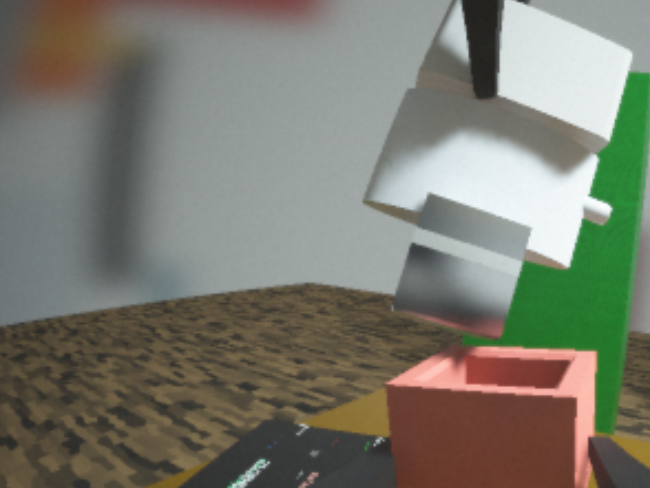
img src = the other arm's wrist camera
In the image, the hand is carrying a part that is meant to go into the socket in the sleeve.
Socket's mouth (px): [502, 366]
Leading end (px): [439, 325]
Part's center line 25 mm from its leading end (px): [476, 205]
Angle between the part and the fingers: 30°
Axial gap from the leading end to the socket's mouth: 4.9 mm
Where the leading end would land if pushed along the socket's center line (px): [440, 350]
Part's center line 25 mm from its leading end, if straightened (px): [438, 195]
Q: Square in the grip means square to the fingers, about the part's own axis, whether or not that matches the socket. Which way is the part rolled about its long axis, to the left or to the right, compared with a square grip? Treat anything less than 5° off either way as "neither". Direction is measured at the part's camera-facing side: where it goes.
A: Right
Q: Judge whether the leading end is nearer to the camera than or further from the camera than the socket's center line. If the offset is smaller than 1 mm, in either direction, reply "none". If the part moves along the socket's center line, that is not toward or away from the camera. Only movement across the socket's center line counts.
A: Further
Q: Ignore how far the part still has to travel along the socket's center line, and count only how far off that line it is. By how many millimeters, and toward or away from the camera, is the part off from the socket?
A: 13.6 mm away from the camera.
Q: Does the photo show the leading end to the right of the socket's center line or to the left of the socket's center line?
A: Left
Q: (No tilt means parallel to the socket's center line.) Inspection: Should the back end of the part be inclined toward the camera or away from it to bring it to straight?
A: The back end should be inclined 13° toward the camera.
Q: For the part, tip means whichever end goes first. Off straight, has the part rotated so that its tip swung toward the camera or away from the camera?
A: Toward the camera
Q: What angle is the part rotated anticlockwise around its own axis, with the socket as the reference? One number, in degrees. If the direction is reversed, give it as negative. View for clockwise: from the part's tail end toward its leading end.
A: 27
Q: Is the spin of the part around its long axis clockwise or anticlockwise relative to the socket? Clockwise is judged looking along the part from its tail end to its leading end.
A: Anticlockwise
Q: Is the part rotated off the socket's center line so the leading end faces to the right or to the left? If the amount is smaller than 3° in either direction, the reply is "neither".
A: Left
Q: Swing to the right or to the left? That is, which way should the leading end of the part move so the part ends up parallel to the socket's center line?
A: Right
